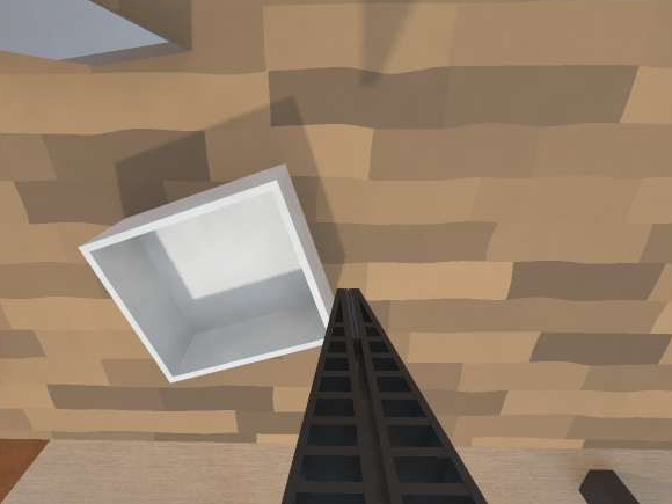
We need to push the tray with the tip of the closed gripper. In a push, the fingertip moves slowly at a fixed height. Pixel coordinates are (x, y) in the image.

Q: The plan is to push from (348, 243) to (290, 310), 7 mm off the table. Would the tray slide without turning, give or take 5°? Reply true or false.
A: false
